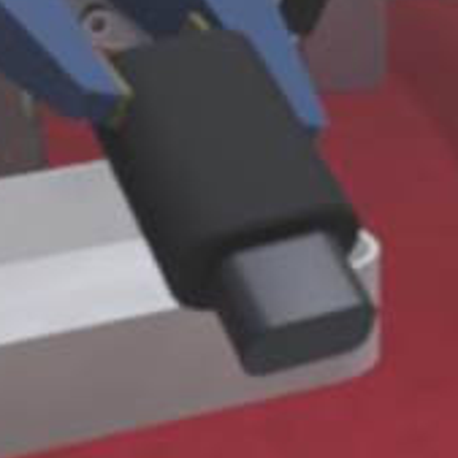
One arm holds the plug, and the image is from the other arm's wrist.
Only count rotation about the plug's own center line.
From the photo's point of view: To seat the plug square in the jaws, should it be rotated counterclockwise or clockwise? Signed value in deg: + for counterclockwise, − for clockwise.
-25

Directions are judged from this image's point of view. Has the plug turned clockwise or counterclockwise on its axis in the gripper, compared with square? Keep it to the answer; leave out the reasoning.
counterclockwise

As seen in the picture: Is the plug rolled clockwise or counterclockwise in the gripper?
counterclockwise
